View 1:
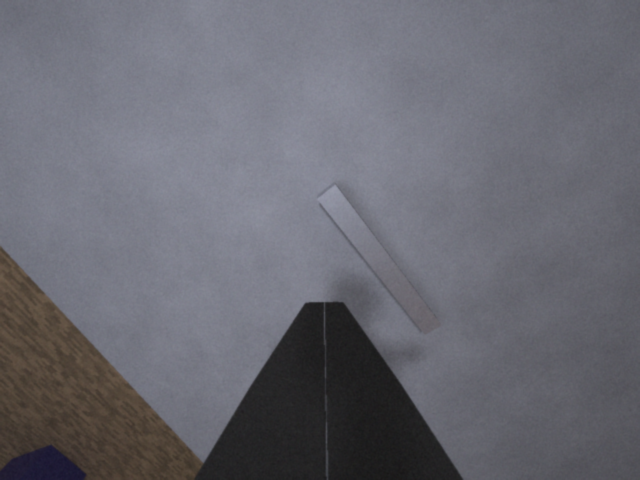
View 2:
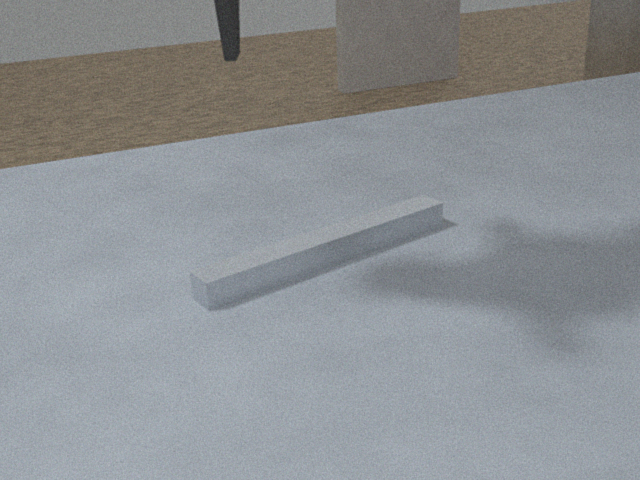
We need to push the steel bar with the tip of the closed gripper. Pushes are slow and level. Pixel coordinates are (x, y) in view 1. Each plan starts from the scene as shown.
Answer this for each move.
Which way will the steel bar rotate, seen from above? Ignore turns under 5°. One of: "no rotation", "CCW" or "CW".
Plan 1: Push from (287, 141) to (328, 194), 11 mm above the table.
no rotation
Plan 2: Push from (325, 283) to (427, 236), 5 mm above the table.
CW
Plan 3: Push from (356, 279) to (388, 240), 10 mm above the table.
CW
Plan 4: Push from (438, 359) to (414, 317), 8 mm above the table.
no rotation
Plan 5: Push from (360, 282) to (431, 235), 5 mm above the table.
CCW
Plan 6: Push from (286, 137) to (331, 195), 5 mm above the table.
no rotation
